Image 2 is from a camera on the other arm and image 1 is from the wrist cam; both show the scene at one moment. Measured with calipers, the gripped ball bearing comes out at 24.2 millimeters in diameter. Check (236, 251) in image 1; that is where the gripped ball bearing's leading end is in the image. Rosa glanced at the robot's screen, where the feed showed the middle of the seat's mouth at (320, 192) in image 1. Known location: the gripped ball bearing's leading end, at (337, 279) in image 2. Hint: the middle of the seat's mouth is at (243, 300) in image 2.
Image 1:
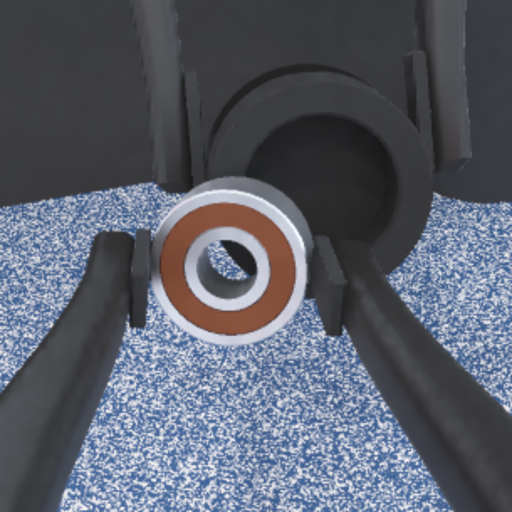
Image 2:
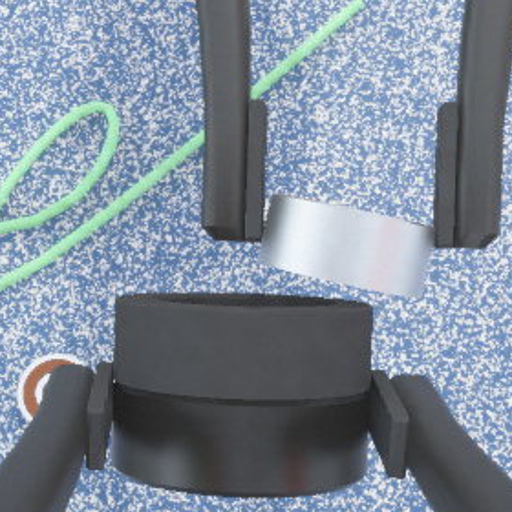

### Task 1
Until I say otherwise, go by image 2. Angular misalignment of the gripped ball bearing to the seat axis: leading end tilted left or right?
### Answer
left

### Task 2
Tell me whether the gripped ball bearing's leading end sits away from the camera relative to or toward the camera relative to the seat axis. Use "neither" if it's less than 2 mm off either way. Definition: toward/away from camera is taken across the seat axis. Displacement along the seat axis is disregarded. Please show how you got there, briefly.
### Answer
Image 2: leading end at (337, 279), seat at (243, 300)
Image 1: leading end at (236, 251), seat at (320, 192)
Let g be the gap along the axis, d the offset away from image 2's camera, and s the offset to the right in image 2
s ≈ 13.2 mm
In image 2 it looks 3.5 mm out along the axis: 1.0 g + 0.06 d = 3.5
In image 1 it looks 2.0 mm out along the axis: 0.25 g + 0.84 d - 0.48 s = 2.0
Solving: g = 3.0 mm, d = 9.0 mm
=> away

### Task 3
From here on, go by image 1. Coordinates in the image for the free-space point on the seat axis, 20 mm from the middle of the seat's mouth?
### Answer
(338, 223)

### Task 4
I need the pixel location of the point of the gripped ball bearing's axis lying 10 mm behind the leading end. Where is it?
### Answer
(227, 269)

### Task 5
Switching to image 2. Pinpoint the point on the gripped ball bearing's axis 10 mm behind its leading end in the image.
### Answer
(353, 212)

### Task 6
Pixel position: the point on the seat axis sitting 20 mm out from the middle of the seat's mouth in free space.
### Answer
(248, 156)

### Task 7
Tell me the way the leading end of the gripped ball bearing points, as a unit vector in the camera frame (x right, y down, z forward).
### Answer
[-0.21, 0.97, 0.08]

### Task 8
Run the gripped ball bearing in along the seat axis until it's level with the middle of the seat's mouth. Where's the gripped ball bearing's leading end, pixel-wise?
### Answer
(337, 299)

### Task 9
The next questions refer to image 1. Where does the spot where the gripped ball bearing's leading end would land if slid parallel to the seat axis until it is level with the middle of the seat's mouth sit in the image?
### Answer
(235, 246)

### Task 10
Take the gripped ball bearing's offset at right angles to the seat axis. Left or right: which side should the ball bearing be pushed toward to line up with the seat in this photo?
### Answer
right

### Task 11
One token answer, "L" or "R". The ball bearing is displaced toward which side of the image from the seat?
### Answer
L

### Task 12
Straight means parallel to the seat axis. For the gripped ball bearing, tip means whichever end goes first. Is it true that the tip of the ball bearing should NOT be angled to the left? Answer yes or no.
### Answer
no

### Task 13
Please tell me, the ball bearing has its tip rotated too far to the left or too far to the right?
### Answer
Too far to the right.
